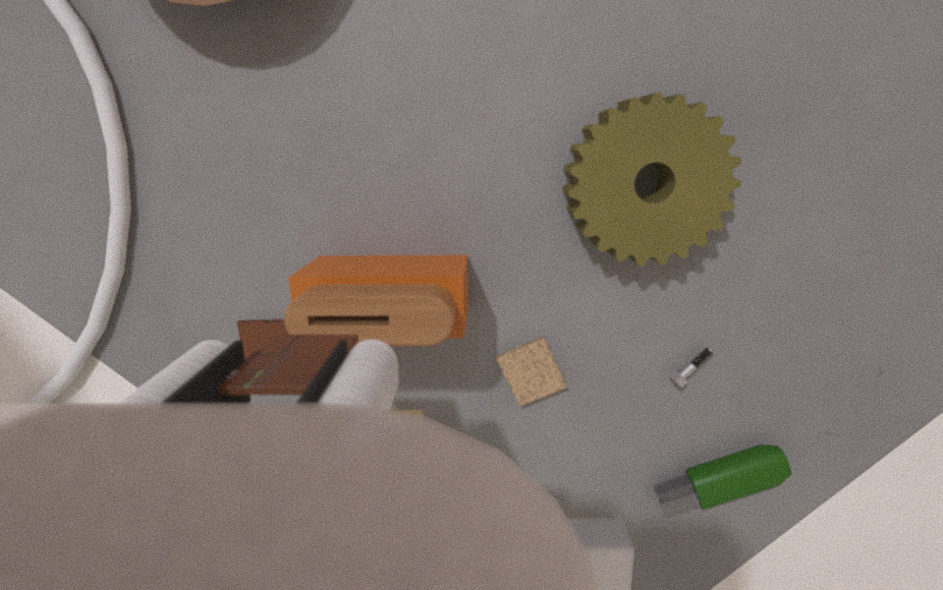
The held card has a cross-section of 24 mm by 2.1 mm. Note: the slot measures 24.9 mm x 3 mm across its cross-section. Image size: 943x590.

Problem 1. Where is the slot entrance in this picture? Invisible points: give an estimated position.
(348, 320)
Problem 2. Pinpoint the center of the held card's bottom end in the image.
(315, 337)
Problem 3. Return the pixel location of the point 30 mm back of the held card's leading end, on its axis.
(274, 387)
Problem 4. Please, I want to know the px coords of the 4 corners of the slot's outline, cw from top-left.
(307, 316), (388, 315), (389, 325), (308, 325)
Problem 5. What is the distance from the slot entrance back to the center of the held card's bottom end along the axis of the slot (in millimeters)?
15.1 mm
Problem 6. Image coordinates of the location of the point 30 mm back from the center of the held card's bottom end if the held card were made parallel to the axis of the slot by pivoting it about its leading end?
(273, 385)
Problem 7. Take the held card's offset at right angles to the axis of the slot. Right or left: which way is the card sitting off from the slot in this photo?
left
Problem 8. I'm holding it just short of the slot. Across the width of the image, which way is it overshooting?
To the left.
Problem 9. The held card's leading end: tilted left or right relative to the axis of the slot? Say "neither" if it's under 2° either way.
neither
